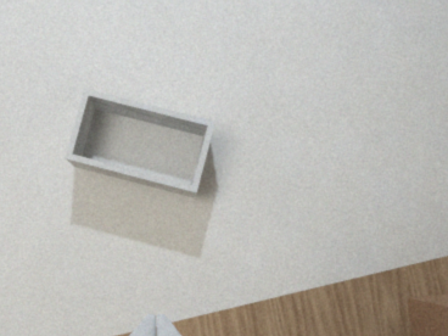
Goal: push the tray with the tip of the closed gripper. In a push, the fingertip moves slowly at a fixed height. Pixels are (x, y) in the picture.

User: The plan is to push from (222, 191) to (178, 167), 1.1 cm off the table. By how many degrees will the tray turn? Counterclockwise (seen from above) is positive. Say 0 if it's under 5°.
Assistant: 0
